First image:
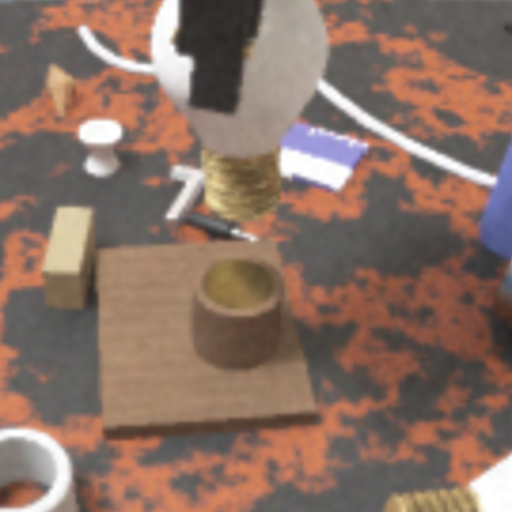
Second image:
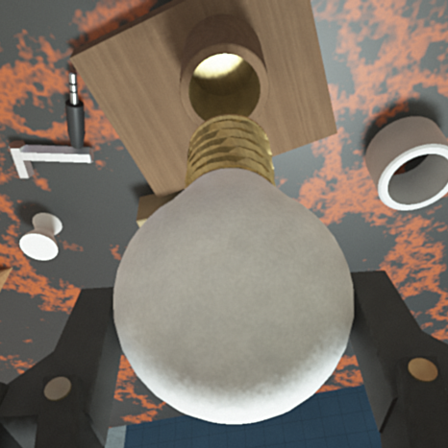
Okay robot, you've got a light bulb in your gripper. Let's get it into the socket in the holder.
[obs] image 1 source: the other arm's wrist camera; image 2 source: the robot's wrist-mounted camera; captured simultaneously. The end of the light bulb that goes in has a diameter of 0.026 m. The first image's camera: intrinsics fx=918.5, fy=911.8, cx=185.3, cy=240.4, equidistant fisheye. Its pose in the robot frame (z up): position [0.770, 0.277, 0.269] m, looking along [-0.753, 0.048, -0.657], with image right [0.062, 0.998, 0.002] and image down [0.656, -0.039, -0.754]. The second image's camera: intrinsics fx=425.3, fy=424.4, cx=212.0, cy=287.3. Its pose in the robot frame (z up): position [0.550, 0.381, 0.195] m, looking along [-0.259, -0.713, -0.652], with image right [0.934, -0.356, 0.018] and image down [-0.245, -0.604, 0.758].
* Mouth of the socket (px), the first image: (238, 283)
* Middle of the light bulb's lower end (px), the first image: (243, 200)
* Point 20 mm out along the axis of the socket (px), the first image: (240, 242)
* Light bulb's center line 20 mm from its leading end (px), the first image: (242, 150)
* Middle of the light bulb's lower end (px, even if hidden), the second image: (229, 150)
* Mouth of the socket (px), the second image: (224, 92)
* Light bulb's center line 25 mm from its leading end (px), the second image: (230, 204)
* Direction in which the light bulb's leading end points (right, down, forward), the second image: [0.01, -0.80, 0.60]
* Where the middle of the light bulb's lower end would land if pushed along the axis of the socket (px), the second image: (224, 92)
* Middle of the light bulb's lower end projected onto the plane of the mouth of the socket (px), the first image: (238, 283)
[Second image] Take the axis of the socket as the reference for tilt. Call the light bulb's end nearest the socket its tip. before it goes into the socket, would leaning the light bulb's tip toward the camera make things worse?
yes
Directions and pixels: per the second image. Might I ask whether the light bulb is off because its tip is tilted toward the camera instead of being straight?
Yes
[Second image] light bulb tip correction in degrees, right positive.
-2.0
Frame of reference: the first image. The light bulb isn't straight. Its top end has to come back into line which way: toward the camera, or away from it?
toward
